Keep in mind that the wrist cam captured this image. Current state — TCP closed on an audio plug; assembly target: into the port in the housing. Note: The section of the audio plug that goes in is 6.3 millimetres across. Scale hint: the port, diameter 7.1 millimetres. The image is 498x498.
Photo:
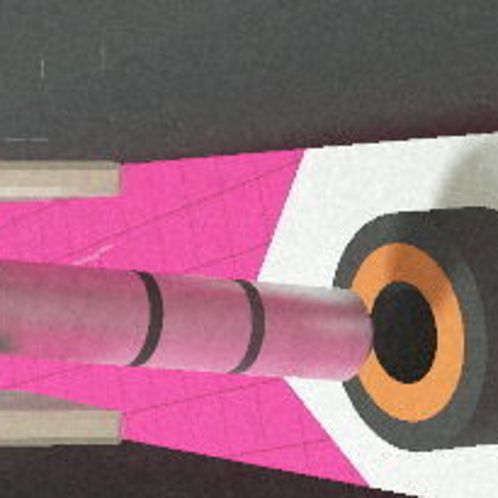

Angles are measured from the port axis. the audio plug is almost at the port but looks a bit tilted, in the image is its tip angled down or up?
its tip is angled down.
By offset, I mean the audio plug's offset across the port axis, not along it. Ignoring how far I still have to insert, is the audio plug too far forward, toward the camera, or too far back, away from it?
It's too far back.
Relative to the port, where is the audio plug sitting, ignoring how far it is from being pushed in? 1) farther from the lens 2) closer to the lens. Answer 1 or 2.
1
